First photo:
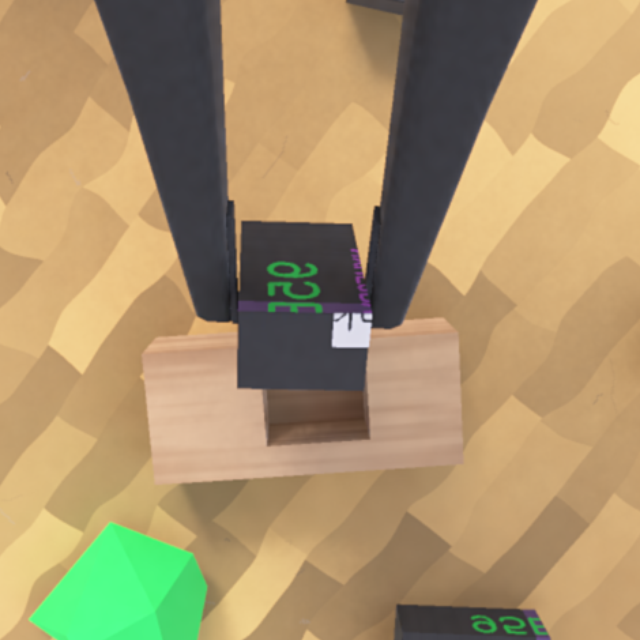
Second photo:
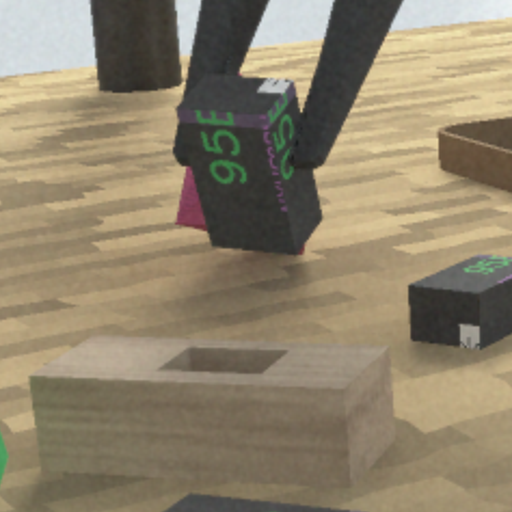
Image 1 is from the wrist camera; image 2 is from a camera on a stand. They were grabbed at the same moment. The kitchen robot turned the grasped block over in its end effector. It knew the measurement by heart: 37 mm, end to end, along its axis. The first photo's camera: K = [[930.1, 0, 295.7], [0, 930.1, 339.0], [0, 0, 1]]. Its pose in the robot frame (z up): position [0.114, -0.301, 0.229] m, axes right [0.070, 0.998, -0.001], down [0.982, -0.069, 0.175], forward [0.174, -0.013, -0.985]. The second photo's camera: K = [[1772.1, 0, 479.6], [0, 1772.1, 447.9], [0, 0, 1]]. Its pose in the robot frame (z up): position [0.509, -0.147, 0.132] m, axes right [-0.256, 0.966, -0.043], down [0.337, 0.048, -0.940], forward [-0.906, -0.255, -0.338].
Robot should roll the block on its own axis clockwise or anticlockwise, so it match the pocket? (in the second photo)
anticlockwise

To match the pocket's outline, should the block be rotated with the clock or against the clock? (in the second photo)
against

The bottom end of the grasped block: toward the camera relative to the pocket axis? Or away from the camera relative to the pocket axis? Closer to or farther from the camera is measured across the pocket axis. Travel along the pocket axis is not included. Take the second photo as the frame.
away

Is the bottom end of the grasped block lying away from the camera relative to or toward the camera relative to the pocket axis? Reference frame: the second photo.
away

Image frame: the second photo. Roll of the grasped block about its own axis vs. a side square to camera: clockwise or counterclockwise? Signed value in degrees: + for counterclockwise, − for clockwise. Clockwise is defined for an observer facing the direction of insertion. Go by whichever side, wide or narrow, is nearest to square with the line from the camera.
-32

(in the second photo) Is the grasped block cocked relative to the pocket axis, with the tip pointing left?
no

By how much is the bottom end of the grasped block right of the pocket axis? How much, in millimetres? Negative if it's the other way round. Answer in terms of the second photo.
+12.3

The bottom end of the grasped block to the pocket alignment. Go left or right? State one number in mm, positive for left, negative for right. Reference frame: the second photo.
+12.3

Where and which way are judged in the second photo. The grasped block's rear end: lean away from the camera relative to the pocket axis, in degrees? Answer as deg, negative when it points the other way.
-20

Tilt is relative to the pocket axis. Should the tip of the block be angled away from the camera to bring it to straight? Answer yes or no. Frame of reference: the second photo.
no
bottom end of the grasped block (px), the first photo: x=295, y=256
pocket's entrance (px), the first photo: x=316, y=406
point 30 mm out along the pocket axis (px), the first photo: x=319, y=443
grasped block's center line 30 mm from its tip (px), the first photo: x=301, y=331
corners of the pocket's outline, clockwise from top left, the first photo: x=260, y=373, x=366, y=365, x=370, y=439, x=266, y=446
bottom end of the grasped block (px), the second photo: x=267, y=233
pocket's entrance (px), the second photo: x=223, y=360
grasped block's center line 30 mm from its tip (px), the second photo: x=241, y=120
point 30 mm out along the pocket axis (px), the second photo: x=211, y=225
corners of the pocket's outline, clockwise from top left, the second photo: x=156, y=370, x=189, y=346, x=289, y=350, x=260, y=374
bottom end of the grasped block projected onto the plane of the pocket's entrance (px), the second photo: x=274, y=315
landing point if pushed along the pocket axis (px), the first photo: x=295, y=248

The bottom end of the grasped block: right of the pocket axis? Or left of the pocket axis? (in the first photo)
left

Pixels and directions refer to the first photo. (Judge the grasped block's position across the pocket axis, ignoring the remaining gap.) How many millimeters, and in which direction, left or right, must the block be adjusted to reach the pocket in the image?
4.7 mm, right
